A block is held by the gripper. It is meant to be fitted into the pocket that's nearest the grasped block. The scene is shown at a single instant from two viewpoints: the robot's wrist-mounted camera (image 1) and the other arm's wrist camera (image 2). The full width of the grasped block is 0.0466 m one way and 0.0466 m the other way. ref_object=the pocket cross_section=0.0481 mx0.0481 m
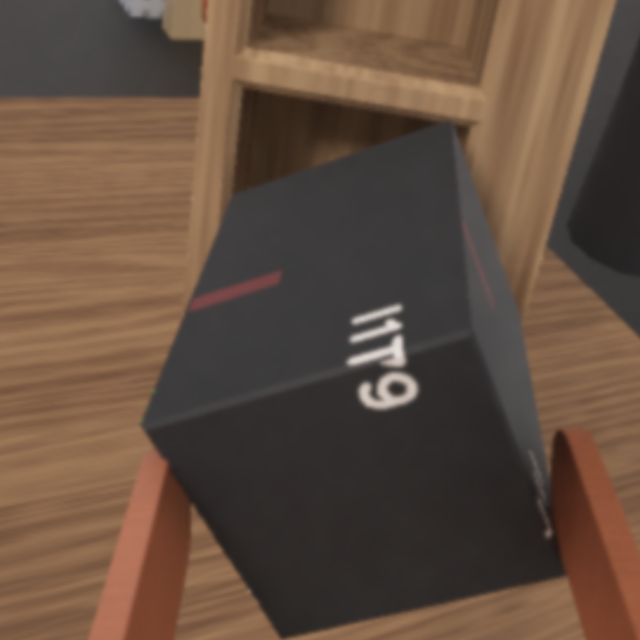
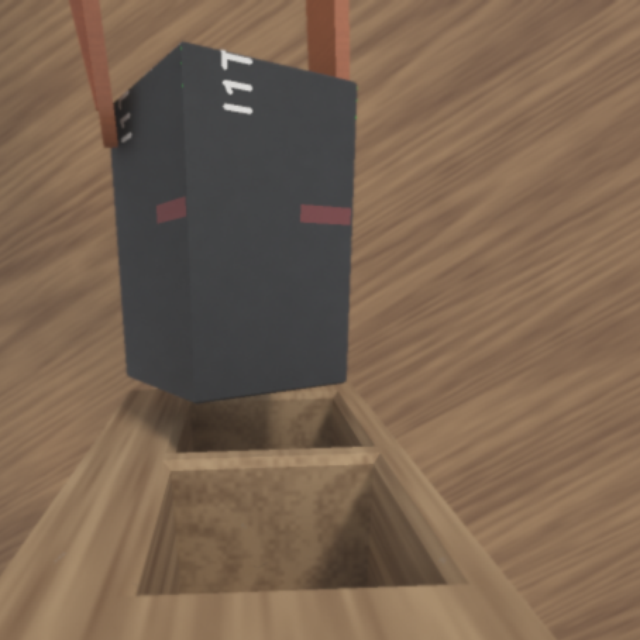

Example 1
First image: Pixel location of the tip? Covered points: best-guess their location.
[380, 254]
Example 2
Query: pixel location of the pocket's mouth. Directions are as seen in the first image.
[339, 216]
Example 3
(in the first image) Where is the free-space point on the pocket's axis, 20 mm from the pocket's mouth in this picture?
[335, 255]
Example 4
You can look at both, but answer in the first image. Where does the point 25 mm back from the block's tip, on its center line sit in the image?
[376, 319]
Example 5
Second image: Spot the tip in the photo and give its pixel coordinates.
[231, 380]
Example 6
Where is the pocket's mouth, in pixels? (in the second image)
[264, 417]
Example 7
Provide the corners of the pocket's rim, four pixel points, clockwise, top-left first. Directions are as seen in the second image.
[189, 397], [332, 392], [365, 443], [173, 450]
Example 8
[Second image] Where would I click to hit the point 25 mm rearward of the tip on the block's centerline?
[229, 291]
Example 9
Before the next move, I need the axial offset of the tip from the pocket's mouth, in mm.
10.8
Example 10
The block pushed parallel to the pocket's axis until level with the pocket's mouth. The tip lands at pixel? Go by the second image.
[232, 415]
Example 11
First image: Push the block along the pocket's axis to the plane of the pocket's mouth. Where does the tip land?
[380, 233]
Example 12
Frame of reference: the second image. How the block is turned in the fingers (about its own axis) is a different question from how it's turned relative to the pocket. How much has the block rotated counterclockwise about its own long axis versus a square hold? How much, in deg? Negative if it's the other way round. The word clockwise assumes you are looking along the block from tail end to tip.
19
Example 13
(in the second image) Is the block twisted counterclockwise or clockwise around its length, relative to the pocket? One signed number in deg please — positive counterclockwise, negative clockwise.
31
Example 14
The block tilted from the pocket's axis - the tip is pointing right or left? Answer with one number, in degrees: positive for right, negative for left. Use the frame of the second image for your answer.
-1
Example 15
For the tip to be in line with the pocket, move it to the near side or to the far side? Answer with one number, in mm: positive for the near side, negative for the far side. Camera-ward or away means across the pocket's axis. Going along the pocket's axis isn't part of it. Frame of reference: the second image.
2.3
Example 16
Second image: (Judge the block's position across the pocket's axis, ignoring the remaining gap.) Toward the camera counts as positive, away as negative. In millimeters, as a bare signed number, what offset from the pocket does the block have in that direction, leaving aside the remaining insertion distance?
-2.3
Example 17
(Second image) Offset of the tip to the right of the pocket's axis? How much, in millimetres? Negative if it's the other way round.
-9.5
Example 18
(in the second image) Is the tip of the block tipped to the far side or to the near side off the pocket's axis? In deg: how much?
4 deg to the near side
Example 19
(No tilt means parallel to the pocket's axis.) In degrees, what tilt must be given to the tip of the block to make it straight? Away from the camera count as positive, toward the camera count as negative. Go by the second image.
+4°
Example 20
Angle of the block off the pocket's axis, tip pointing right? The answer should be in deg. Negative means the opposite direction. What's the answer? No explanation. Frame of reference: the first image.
1
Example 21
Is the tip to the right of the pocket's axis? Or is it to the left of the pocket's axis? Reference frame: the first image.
Right
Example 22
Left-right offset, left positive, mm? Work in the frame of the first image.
-9.1 mm
